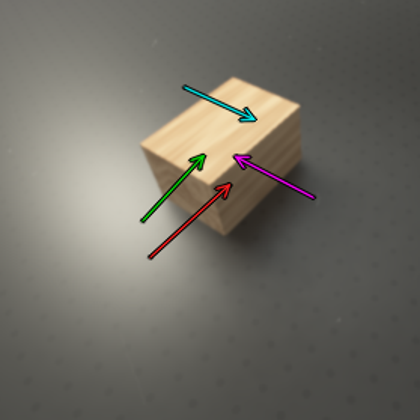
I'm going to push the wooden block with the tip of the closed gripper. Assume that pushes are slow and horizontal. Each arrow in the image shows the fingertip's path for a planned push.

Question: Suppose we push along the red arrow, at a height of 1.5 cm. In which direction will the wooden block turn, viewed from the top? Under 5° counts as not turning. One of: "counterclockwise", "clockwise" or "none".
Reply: counterclockwise
